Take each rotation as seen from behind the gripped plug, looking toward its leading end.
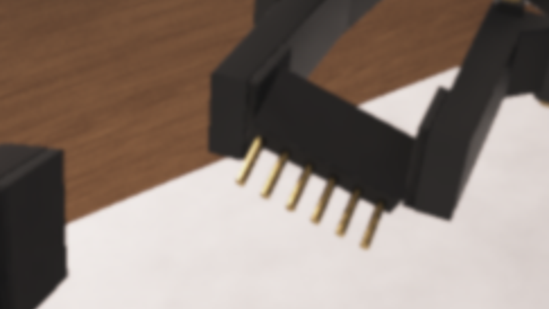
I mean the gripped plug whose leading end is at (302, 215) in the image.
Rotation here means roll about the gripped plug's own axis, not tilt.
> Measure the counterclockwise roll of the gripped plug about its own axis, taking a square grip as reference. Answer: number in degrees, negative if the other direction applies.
20
